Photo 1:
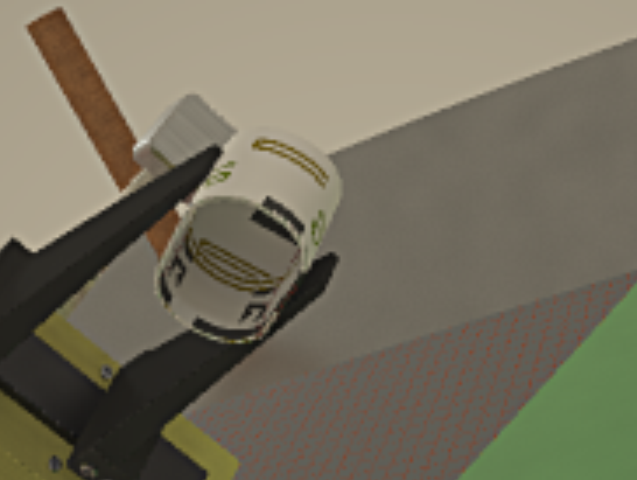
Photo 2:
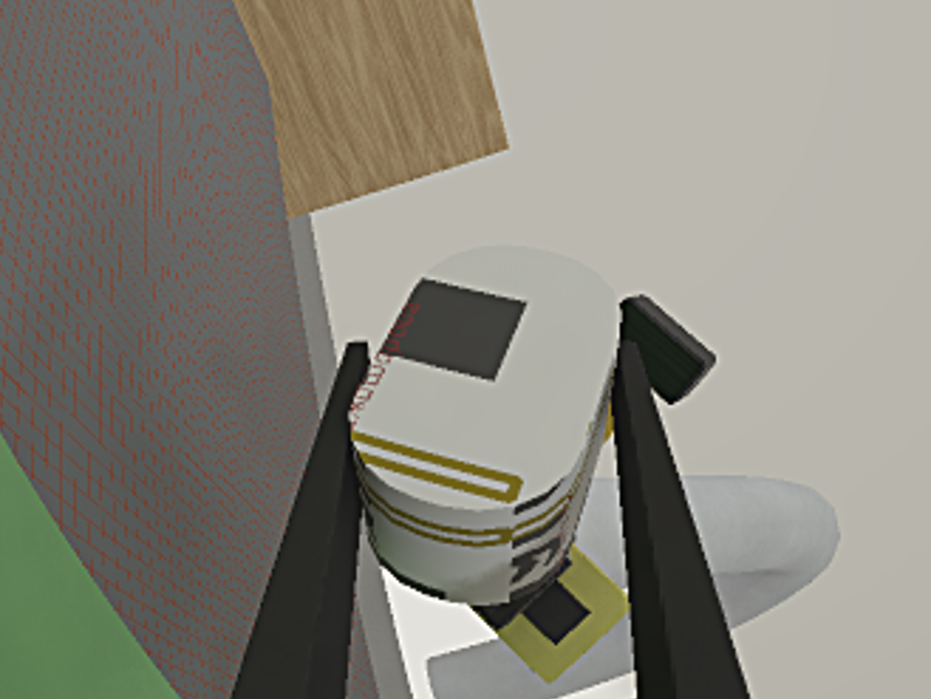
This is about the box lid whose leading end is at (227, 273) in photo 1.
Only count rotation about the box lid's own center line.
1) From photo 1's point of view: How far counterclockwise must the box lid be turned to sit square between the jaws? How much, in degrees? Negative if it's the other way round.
-18
